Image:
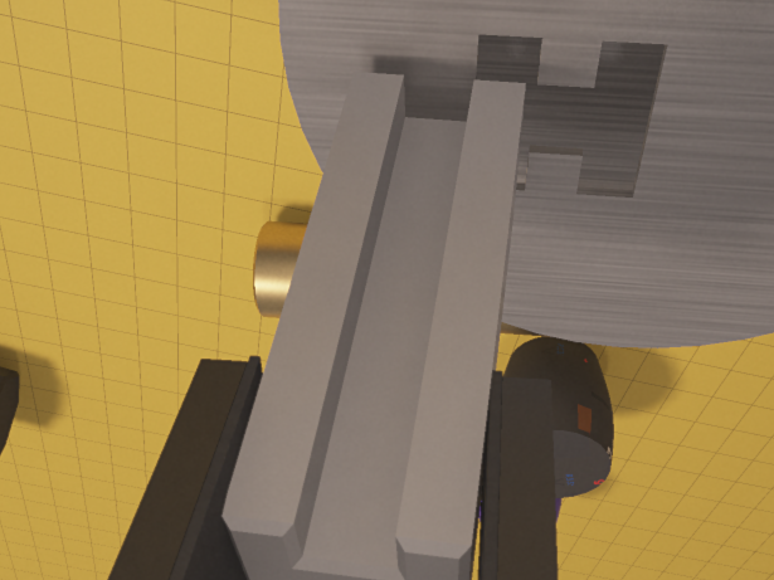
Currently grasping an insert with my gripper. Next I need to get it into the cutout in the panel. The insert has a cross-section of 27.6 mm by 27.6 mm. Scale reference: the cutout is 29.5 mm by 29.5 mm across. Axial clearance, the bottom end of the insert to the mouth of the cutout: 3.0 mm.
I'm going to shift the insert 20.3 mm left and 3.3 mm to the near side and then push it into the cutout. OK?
Not yet. That move goes the wrong way. Tilt the insert's tail end 2.3° right and 5.3° to the near side, pivoting on its leading end. Shift the insert 20.3 mm right and 3.3 mm to the near side. Then push it straight in.

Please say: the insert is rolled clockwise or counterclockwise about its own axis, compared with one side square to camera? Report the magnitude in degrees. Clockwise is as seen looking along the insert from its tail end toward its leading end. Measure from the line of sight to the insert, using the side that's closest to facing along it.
counterclockwise, 8.7°
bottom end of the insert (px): (439, 142)
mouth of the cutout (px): (560, 121)
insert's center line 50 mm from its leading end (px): (394, 373)
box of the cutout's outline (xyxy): [469, 35, 666, 196]
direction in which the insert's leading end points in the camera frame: [0.15, -0.80, 0.58]
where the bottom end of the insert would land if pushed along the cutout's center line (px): (440, 132)
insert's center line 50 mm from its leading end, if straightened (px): (408, 353)
